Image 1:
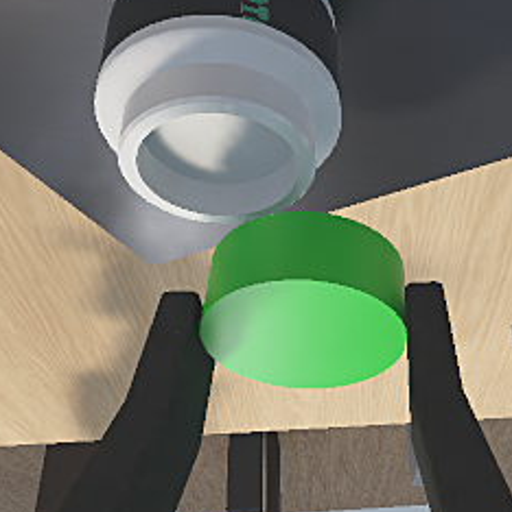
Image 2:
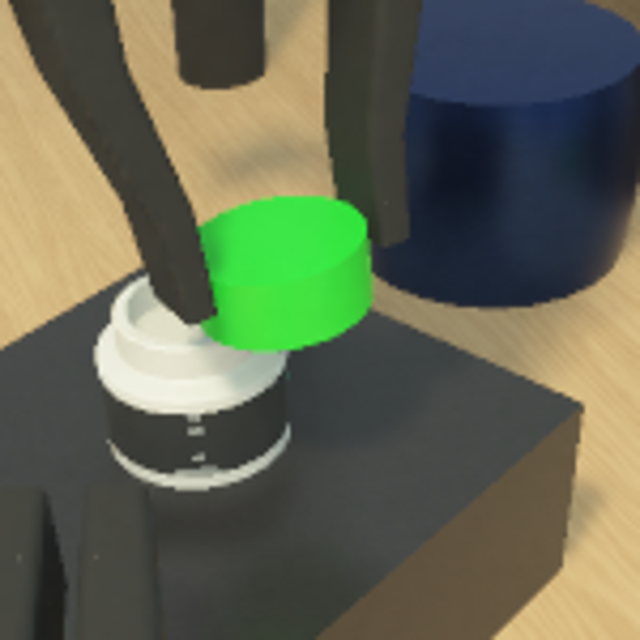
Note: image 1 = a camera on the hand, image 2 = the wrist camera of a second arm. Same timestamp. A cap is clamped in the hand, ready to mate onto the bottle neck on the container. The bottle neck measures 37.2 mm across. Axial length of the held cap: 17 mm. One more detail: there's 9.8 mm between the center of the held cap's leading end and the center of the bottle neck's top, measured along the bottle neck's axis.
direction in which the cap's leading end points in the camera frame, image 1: [-0.01, -0.78, 0.63]

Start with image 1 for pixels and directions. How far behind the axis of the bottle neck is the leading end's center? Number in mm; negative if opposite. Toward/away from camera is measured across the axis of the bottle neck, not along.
22.4

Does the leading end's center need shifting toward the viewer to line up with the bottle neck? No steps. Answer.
yes
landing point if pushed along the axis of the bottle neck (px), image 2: x=286, y=337
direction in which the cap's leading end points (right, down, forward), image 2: [0.18, 0.80, 0.57]
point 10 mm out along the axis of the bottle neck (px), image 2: x=183, y=269
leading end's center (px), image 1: x=308, y=273
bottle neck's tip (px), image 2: x=186, y=304
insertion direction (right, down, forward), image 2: [0.08, 0.78, 0.62]
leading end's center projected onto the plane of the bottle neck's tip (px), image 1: x=307, y=236
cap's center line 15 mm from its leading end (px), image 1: x=304, y=333

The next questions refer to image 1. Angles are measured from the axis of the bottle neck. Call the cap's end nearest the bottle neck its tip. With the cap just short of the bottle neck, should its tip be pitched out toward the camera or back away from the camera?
Out toward the camera

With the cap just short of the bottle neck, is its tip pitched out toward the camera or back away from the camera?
Back away from the camera
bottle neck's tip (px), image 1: x=219, y=169

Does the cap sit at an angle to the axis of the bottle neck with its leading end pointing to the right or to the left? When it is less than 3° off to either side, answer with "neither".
right

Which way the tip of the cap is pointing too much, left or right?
It points too much to the right.

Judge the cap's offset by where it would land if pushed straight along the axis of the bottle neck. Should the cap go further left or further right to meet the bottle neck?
left

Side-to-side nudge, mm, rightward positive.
-18.1 mm
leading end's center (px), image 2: x=284, y=302
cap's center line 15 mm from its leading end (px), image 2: x=275, y=245

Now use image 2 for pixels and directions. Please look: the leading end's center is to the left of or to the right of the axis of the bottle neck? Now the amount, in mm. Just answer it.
right, 23.1 mm

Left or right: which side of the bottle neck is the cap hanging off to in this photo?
right
